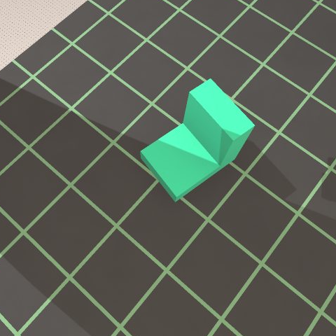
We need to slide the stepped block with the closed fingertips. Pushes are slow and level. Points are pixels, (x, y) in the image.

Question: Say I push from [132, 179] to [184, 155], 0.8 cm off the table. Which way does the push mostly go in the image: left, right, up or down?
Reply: right

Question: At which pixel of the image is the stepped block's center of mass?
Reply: [201, 139]

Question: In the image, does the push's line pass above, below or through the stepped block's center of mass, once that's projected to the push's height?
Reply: Through it

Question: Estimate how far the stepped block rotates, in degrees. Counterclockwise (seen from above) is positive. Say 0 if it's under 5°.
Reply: 0
